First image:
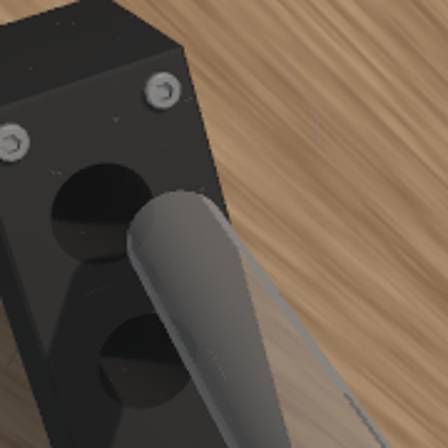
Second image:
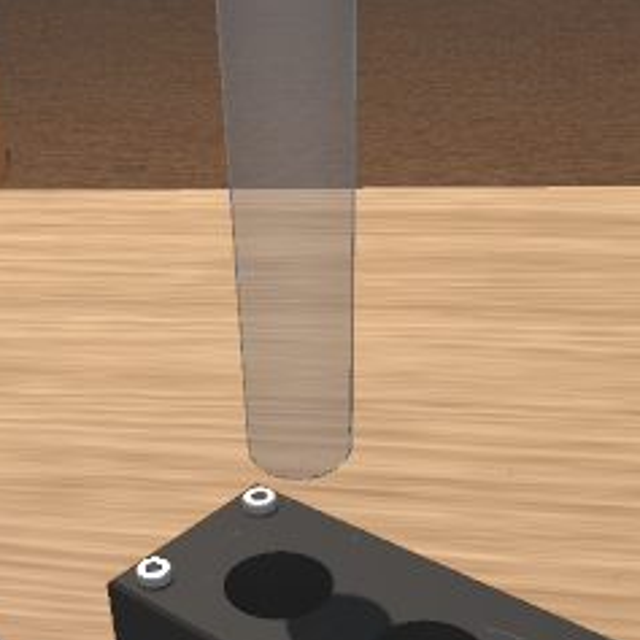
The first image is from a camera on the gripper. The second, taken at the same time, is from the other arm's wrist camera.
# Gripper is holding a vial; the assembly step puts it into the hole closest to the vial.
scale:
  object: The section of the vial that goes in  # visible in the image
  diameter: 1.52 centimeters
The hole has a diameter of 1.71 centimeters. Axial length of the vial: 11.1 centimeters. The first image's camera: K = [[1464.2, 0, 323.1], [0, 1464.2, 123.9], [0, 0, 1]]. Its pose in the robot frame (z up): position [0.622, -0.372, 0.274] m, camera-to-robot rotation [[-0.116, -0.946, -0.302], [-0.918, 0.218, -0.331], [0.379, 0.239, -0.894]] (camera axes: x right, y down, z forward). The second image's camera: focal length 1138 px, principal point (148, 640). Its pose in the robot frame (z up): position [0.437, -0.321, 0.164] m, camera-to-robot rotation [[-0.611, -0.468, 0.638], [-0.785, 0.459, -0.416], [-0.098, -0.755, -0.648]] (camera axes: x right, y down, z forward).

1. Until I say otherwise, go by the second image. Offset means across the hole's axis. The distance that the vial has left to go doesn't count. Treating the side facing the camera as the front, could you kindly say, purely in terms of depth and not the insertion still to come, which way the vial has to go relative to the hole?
Toward the front
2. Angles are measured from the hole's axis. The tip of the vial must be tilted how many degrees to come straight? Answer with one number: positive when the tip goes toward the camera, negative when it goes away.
+4.8°
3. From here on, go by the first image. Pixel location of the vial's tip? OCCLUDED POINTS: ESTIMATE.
(175, 236)
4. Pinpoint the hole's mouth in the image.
(103, 214)
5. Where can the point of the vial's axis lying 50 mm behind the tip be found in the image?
(272, 391)
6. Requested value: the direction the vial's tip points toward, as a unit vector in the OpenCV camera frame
[-0.32, -0.30, 0.90]
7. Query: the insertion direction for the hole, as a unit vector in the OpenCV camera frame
[-0.38, -0.24, 0.89]
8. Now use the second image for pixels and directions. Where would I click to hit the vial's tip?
(300, 451)
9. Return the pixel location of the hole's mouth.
(278, 584)
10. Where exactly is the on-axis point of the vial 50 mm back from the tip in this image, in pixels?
(288, 98)
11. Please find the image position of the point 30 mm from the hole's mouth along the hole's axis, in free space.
(273, 413)
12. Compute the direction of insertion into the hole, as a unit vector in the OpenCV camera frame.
[0.10, 0.75, 0.65]
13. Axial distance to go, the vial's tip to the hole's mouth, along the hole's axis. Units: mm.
20.5 mm
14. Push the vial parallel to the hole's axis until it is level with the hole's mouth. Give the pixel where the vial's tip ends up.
(301, 563)
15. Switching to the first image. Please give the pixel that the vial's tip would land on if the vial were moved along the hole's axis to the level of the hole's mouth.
(139, 197)
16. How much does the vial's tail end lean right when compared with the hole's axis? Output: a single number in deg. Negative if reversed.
-3.5
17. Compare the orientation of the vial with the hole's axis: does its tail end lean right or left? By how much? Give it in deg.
left, 3.5°
